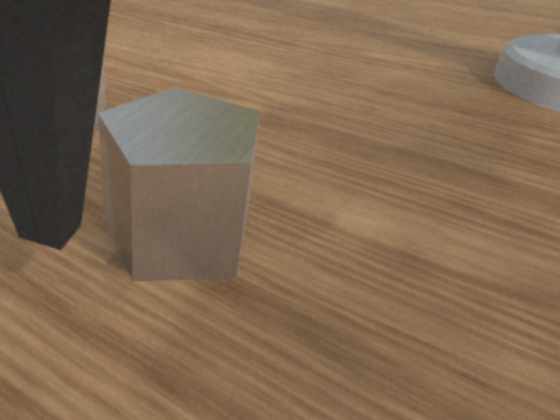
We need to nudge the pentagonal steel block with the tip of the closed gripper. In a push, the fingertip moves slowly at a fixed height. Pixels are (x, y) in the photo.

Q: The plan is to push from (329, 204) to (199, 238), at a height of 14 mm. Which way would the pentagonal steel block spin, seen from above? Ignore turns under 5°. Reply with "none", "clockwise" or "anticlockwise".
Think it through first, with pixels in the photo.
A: In the photo, it goes mostly left.
The center of mass is at (180, 181). Projected to the push's height, it's at (179, 201).
The push's line passes below the center of mass.
Pushing left, below the center of mass, turns it clockwise.
Answer: clockwise
